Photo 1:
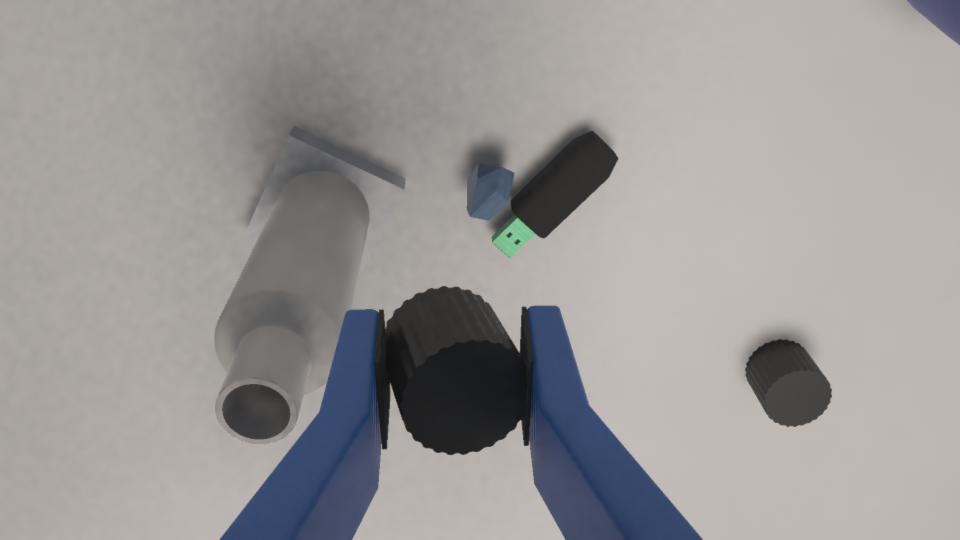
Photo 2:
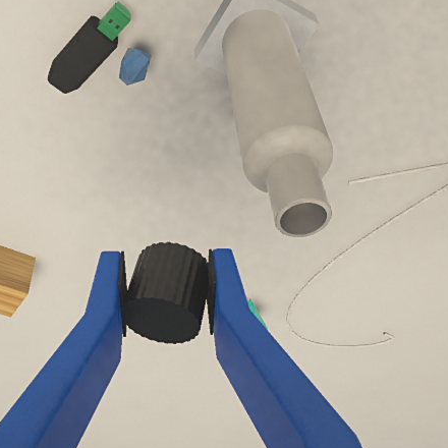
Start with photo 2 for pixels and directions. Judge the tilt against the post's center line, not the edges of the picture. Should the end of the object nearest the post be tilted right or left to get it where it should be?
left
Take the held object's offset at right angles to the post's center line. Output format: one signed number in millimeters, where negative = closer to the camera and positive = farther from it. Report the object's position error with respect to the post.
10
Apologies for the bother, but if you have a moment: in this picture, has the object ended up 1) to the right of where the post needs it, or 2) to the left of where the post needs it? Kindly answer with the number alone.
2
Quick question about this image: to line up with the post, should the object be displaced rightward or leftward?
It should be displaced rightward.
